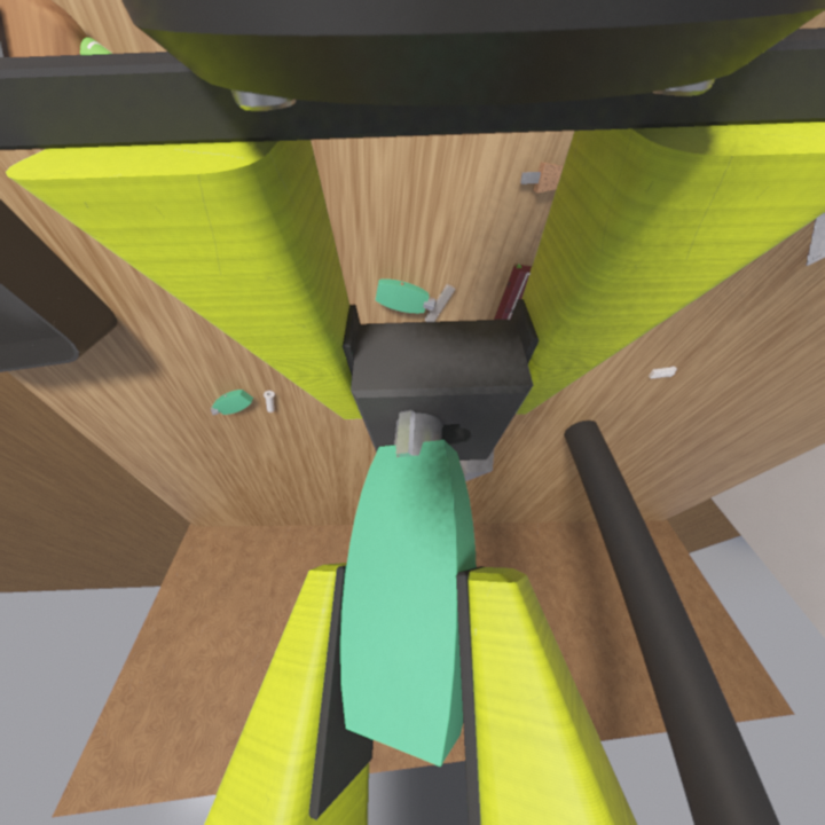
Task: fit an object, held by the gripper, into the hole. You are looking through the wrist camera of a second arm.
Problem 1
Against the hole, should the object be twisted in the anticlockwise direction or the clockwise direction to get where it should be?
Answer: clockwise

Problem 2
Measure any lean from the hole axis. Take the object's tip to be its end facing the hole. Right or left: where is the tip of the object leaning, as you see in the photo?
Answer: right

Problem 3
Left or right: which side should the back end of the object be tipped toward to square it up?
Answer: Right

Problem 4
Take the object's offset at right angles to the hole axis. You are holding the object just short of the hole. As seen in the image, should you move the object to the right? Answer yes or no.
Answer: Yes

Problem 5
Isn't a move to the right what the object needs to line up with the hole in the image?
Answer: Yes

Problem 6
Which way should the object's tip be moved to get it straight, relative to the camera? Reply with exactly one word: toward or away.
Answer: away

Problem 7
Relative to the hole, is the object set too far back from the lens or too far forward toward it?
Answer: Too far forward toward the lens, 11 mm.

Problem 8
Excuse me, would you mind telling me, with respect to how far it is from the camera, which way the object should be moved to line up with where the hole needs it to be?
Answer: Farther from the camera
